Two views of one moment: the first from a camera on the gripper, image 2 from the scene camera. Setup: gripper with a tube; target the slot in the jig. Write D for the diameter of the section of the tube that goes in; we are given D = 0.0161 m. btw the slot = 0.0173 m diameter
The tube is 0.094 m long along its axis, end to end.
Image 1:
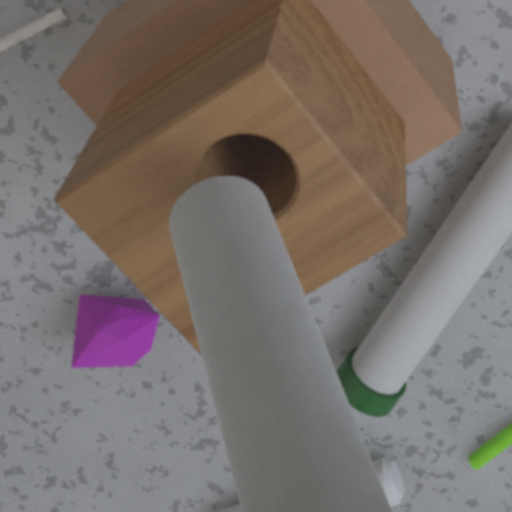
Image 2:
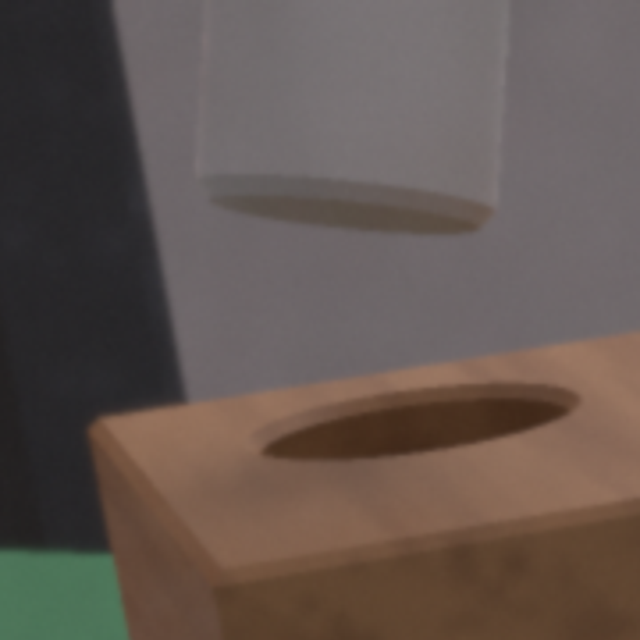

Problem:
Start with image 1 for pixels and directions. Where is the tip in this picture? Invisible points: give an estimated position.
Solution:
[218, 214]

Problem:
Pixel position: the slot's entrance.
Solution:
[246, 180]

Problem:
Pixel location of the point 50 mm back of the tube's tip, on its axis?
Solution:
[294, 447]

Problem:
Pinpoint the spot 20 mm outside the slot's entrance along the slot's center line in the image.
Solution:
[230, 243]

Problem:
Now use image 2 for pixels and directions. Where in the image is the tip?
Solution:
[345, 215]

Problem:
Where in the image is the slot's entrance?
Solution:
[413, 420]

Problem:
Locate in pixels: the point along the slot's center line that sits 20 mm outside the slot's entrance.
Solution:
[352, 62]

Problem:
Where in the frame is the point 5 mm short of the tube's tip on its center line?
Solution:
[350, 123]

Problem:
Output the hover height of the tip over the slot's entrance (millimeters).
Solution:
12 mm

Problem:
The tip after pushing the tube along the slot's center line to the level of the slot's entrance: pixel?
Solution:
[383, 433]

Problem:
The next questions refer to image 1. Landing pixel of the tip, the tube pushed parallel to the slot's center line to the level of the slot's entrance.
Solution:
[229, 177]

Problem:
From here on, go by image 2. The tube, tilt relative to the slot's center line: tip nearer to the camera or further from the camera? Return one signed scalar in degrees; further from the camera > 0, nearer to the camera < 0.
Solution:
-15

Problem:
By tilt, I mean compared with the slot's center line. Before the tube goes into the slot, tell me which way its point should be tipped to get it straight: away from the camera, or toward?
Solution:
Away

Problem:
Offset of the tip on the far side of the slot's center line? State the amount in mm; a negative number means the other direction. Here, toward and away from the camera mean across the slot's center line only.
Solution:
-2

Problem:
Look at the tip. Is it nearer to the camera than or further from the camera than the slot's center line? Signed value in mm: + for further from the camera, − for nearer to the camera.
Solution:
-2

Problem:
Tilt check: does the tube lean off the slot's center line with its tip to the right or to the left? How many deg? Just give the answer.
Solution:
Left, 13°

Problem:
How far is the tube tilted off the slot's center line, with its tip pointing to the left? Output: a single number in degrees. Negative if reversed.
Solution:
+13
